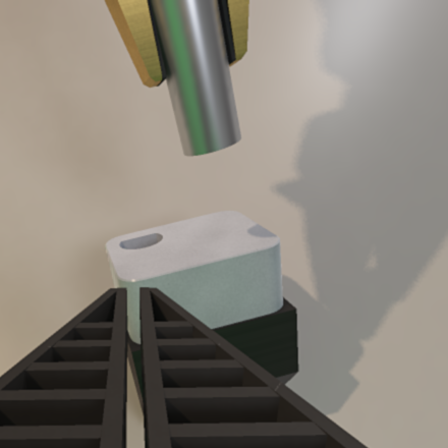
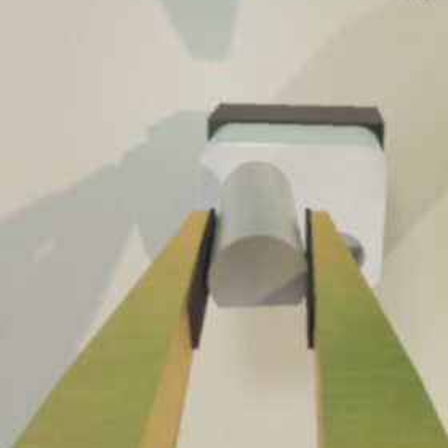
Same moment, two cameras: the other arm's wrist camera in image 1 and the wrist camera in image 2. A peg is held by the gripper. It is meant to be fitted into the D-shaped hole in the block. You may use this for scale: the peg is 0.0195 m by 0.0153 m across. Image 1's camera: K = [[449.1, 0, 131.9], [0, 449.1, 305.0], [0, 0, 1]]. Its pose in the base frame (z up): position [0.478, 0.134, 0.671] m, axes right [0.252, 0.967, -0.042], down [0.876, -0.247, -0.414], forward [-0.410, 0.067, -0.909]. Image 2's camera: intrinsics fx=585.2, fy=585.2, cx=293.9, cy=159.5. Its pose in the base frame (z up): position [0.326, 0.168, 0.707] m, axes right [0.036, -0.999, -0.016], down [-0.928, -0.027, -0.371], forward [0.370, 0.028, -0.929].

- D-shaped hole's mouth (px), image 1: [141, 240]
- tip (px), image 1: [212, 145]
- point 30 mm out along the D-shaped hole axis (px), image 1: [127, 173]
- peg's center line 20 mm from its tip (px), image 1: [198, 82]
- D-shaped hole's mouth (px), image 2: [337, 257]
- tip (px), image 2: [256, 195]
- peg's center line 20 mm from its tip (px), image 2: [257, 223]
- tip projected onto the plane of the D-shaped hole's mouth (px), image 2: [268, 154]
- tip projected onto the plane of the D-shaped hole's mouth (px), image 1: [223, 254]

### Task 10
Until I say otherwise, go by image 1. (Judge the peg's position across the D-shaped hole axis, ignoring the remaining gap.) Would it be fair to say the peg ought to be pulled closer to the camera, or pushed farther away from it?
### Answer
pushed

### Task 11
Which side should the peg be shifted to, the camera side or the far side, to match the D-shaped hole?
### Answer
The far side, 31.4 mm.

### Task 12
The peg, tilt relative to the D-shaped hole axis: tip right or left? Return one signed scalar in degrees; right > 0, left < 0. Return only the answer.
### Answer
+6

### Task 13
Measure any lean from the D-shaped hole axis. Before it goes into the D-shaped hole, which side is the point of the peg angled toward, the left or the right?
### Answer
It's angled toward the right.

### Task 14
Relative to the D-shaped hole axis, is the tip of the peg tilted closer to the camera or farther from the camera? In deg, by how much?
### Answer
2° farther

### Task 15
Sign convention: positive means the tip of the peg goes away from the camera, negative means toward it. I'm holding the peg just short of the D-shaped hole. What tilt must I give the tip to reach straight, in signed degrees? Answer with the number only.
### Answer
-2

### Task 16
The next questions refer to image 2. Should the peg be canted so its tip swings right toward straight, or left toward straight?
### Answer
Right

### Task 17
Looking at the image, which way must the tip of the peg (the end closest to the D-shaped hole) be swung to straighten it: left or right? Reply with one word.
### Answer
right
